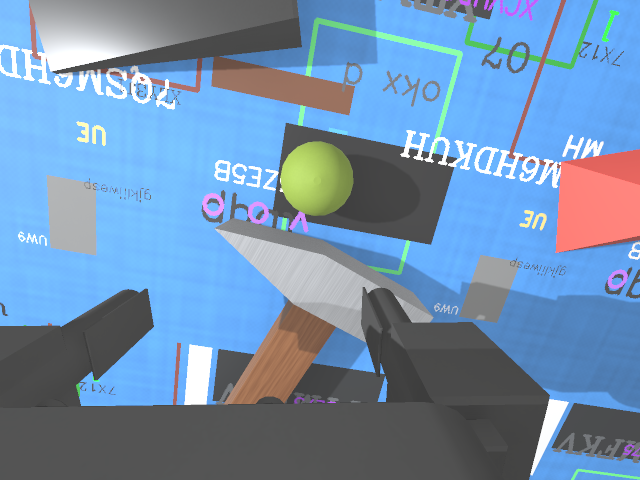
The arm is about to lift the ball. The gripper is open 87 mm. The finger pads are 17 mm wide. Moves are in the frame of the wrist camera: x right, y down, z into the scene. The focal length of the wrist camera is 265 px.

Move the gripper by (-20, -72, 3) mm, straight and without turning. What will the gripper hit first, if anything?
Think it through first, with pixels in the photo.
Path of the gripper's tip: (257, 306) to (212, 135)
Height above the table: 43 mm to 22 mm
After 43 mm, a finger hits the ball at (335, 186).
Answer: The ball

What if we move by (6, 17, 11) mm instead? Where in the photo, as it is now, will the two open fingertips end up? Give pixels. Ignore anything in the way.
(178, 339) and (369, 337)

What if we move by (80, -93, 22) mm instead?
(342, 109) and (515, 110)

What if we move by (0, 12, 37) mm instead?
(193, 312) and (351, 310)
